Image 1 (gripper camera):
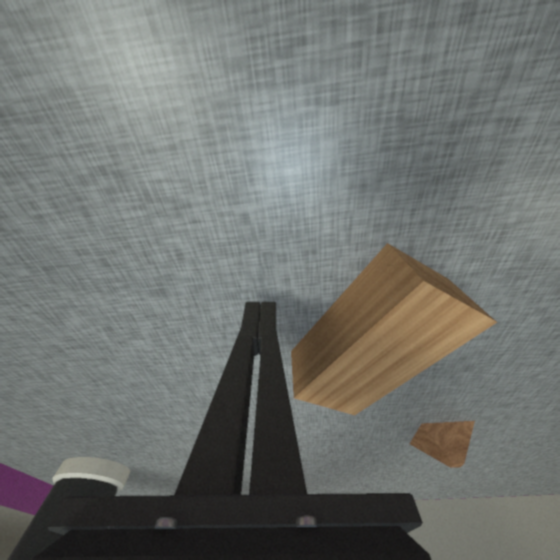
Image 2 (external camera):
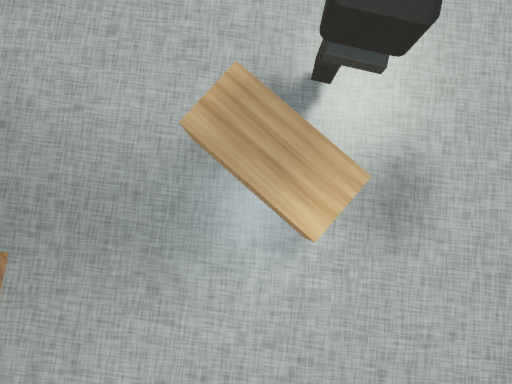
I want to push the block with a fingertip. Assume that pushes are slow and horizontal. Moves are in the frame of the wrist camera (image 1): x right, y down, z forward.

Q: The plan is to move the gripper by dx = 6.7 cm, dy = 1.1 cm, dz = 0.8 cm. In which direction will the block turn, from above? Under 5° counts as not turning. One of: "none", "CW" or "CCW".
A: CW
